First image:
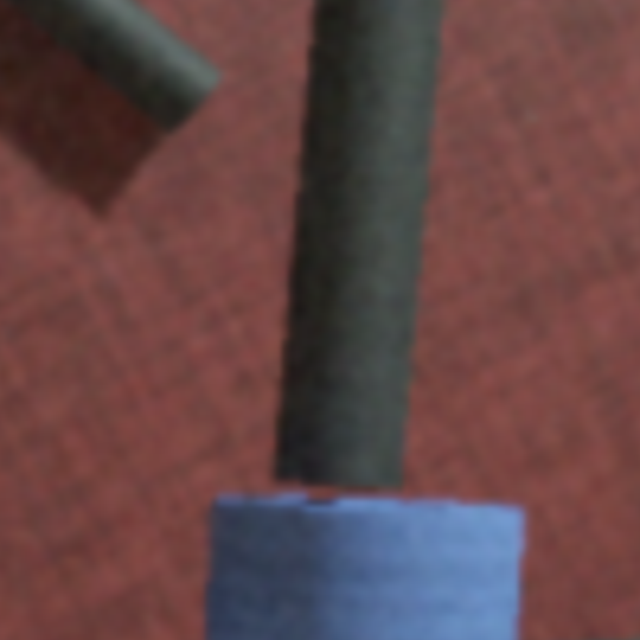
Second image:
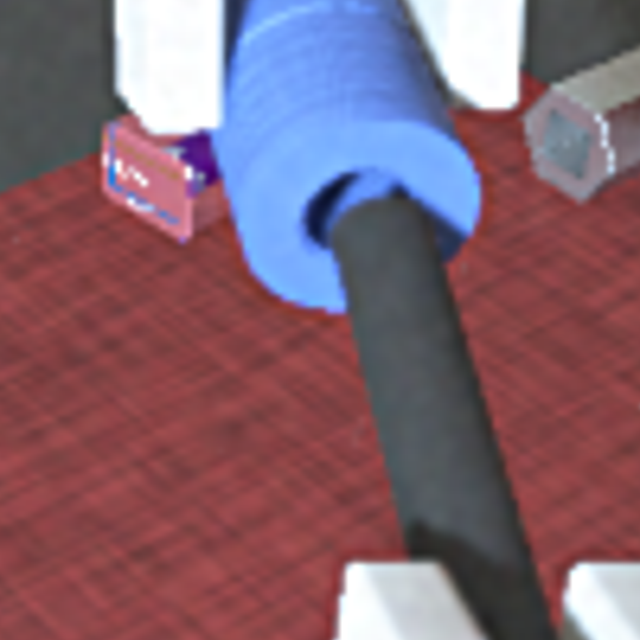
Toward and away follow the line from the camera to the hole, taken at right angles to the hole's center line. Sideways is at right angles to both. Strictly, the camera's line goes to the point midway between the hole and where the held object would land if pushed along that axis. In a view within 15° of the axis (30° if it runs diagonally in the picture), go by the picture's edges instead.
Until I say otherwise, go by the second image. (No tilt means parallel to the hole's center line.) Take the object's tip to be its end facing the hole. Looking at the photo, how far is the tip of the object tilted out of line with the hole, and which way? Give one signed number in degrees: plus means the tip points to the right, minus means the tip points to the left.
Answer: 4°

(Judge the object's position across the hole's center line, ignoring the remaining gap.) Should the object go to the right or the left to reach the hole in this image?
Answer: The left

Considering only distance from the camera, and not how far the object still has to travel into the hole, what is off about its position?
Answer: It is too far from the camera

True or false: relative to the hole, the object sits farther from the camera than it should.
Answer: True

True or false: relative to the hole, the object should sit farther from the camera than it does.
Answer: False
